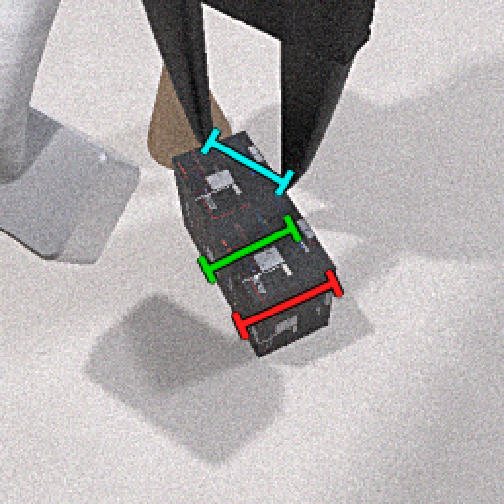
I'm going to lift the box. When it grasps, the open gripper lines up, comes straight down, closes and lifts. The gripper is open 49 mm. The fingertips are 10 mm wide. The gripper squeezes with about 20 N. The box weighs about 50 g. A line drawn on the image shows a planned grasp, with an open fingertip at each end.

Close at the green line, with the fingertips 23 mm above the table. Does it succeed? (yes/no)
yes
